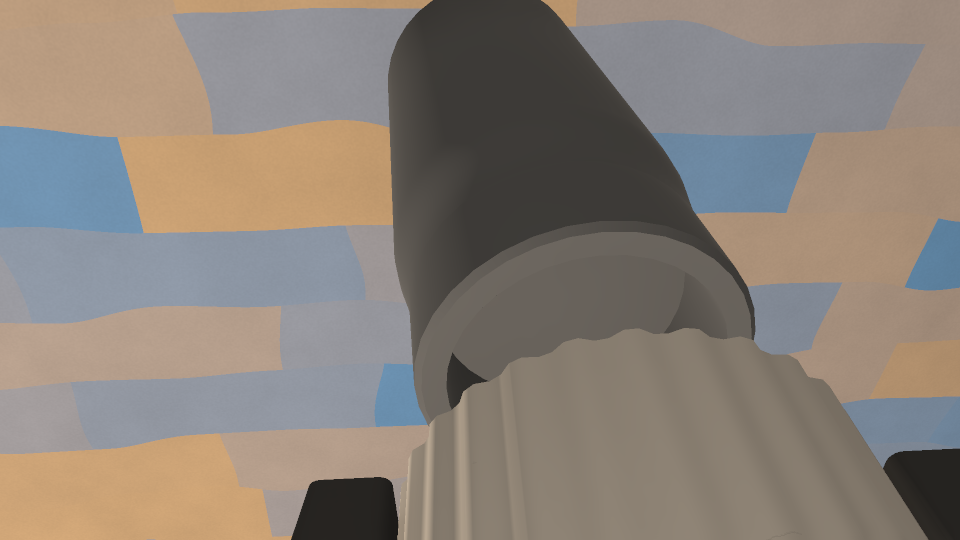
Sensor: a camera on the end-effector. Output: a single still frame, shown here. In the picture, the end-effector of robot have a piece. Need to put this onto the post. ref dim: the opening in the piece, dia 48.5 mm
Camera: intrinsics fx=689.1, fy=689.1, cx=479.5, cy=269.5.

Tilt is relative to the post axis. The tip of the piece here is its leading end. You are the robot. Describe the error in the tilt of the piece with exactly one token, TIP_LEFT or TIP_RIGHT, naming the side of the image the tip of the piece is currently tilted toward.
TIP_RIGHT
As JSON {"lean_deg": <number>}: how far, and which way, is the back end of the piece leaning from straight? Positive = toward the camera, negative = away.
{"lean_deg": 2}
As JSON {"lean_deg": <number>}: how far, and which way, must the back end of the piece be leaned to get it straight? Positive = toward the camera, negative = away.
{"lean_deg": -2}
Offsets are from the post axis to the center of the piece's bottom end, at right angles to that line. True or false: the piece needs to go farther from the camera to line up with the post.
False
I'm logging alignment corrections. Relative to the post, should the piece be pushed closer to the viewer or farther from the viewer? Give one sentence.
It should be pushed closer to the viewer.
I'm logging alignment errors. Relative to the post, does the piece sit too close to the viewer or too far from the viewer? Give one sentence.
It sits too far from the viewer.
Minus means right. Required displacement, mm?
-1.0 mm
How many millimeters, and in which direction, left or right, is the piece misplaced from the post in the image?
1.0 mm, left
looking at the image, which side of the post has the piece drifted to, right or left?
left
